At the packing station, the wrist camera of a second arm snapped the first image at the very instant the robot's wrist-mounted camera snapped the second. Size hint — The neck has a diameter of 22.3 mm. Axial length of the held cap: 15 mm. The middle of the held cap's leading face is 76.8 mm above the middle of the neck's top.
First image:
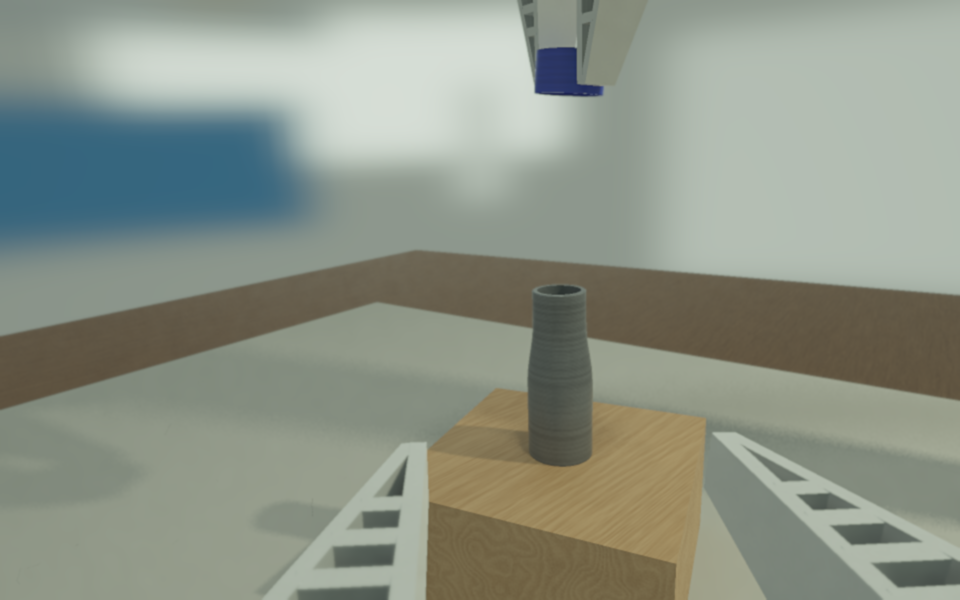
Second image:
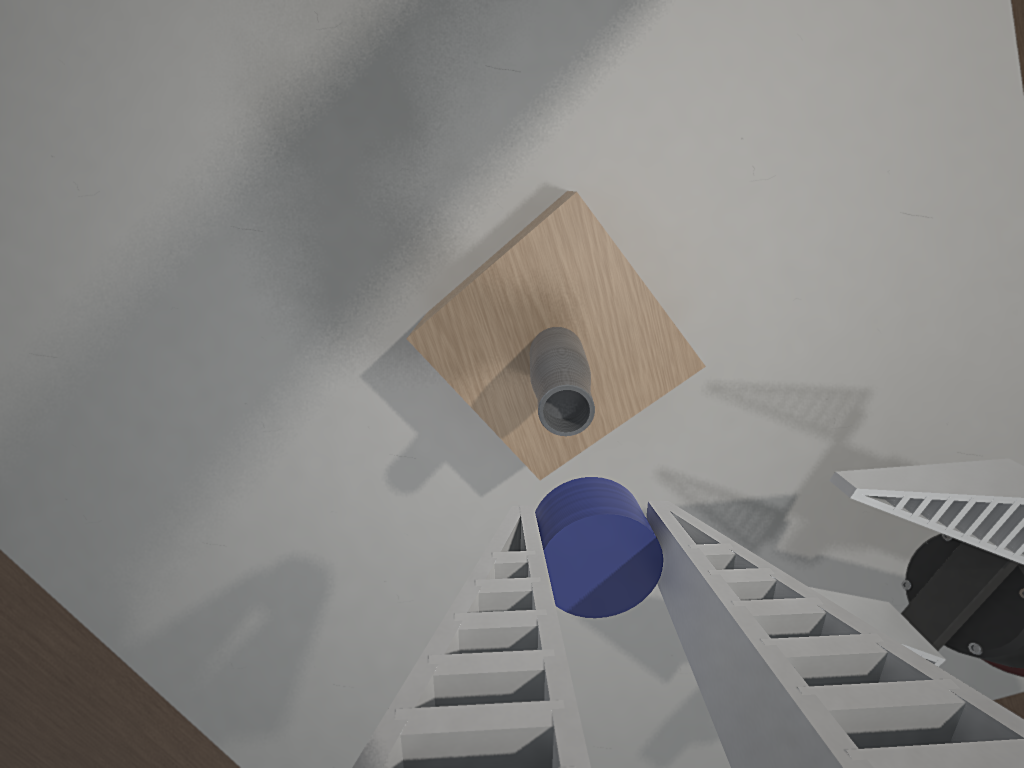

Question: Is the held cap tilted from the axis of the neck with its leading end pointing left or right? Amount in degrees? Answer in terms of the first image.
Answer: left, 5 deg

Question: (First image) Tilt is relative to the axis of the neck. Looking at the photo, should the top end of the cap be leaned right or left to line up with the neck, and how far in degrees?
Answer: Left, 5°

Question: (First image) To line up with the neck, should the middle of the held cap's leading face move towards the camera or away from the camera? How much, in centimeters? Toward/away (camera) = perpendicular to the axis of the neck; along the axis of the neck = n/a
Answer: towards, 0.38 cm

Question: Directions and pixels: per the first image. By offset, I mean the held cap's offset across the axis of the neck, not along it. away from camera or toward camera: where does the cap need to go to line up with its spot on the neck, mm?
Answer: toward camera, 3.8 mm

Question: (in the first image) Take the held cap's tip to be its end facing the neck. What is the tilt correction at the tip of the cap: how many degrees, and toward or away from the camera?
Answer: 3° toward the camera

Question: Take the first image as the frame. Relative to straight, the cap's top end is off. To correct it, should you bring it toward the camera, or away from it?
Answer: away
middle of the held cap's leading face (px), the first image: (568, 94)
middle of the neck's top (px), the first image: (559, 289)
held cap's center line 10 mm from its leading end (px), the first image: (570, 67)
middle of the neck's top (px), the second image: (566, 411)
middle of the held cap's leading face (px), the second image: (586, 525)
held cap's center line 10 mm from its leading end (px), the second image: (595, 551)
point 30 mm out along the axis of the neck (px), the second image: (573, 449)
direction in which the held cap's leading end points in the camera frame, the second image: [-0.06, -0.33, 0.94]
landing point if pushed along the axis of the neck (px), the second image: (564, 398)
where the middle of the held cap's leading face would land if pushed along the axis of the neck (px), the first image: (569, 287)
